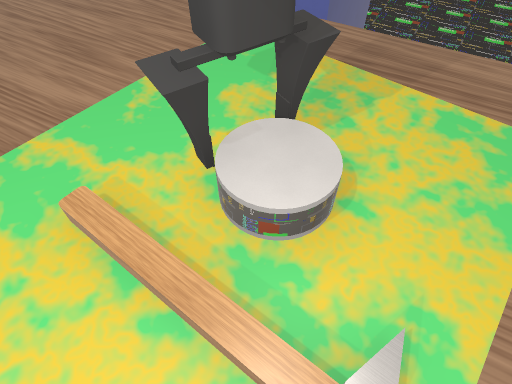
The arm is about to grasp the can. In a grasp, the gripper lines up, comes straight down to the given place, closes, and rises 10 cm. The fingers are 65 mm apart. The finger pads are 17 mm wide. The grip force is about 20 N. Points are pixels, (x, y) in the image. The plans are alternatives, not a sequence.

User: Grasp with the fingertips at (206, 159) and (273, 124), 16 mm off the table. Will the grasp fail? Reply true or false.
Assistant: true

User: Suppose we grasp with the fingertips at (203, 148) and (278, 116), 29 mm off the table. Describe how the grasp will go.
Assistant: It slips out as the fingers close.
